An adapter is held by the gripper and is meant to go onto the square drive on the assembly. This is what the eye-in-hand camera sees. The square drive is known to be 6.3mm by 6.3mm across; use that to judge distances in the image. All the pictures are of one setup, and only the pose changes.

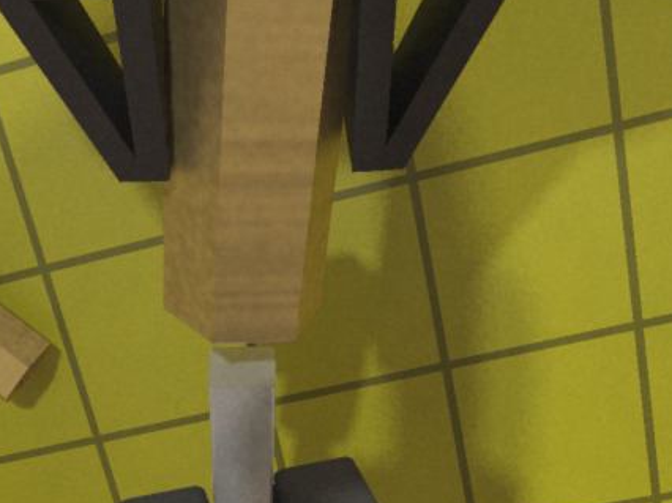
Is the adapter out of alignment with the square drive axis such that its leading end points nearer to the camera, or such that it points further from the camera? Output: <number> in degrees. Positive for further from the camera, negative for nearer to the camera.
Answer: -6

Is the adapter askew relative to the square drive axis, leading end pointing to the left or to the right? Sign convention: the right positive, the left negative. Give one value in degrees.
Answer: -4

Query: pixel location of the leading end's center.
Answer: (242, 308)

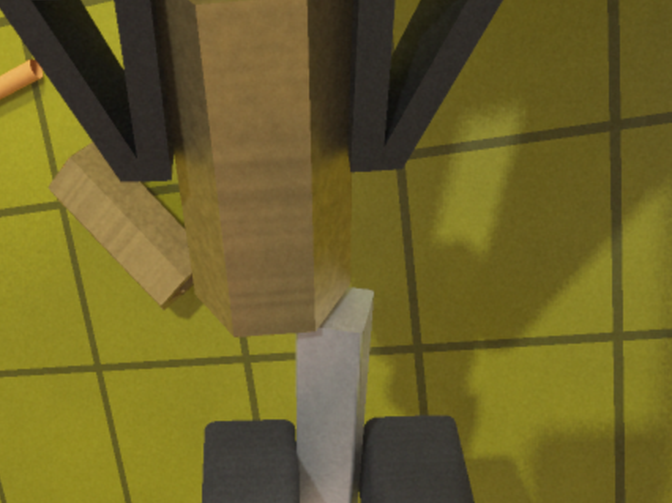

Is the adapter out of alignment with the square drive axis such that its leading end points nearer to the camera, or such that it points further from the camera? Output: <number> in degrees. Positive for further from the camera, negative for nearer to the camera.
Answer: 1

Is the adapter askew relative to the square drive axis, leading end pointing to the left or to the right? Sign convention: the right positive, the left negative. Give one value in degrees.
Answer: 2

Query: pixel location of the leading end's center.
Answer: (272, 291)

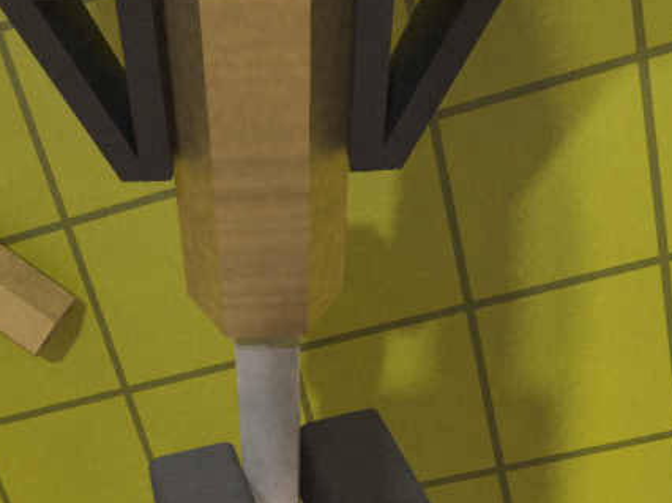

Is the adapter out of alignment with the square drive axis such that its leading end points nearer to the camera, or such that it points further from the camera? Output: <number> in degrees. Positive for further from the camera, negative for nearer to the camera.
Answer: 0

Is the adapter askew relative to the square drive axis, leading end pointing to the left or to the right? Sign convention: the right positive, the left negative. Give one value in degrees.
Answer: 0

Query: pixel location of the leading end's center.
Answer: (265, 293)

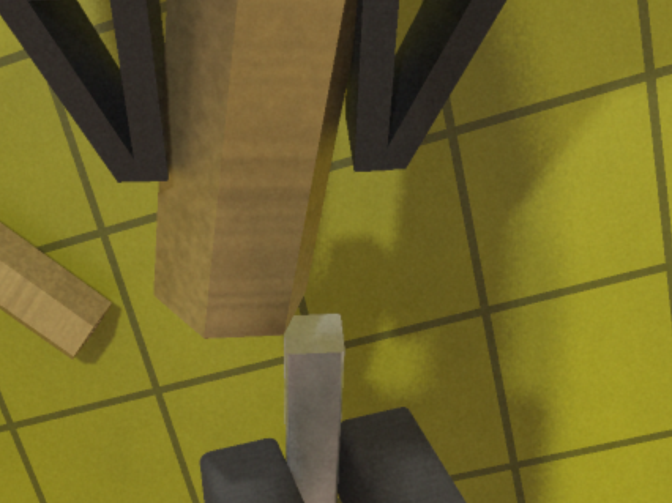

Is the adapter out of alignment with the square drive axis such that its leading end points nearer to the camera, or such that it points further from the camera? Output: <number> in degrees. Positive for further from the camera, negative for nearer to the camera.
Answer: -1

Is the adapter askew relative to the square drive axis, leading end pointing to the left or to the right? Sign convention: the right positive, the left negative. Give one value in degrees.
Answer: -9

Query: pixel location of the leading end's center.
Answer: (230, 295)

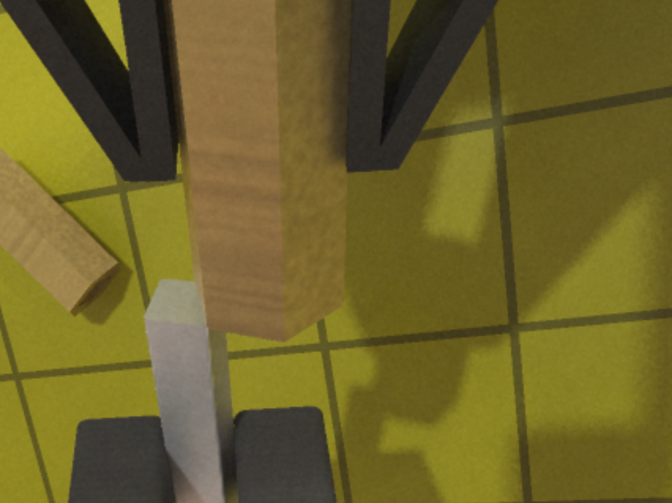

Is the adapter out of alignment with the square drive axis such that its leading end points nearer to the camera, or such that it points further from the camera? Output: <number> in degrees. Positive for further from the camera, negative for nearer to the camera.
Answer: -1

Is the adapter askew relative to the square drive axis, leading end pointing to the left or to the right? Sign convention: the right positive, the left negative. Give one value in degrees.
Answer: 0

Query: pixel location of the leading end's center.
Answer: (267, 296)

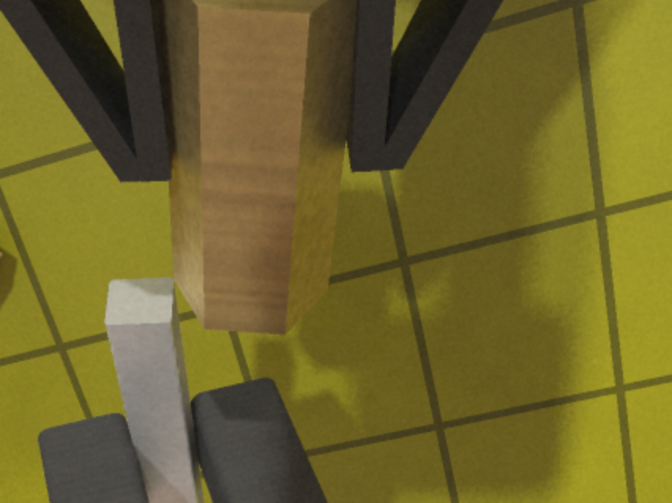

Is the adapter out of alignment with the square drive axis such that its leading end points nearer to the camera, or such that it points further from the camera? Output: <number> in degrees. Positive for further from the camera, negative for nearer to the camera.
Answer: 1

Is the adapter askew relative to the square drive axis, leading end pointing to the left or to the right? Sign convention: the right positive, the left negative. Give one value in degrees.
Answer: -4

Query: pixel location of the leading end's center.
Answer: (250, 287)
